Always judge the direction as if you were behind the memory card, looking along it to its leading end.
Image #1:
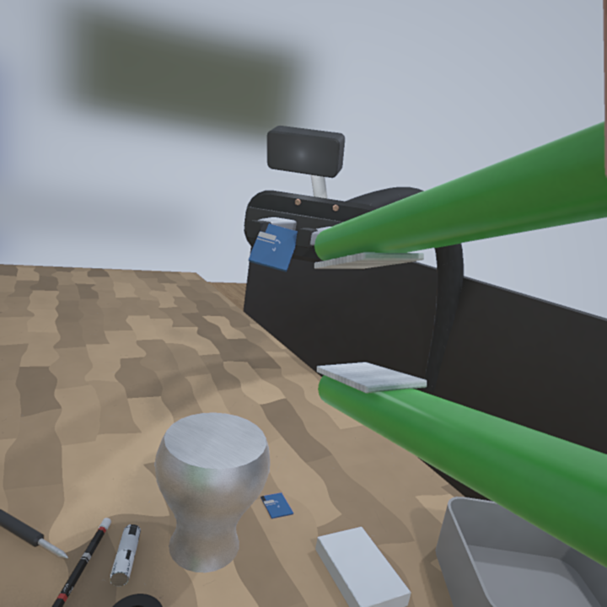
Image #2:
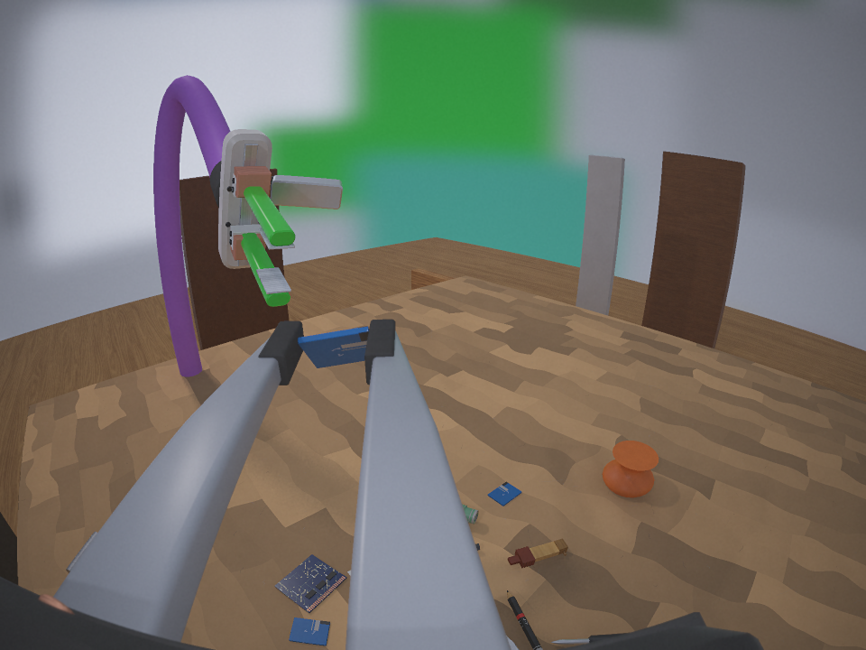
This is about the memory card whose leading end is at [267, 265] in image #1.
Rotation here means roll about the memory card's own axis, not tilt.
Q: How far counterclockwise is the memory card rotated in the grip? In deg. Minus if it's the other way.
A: 9

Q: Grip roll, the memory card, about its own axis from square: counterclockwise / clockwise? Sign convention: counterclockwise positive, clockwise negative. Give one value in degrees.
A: 9
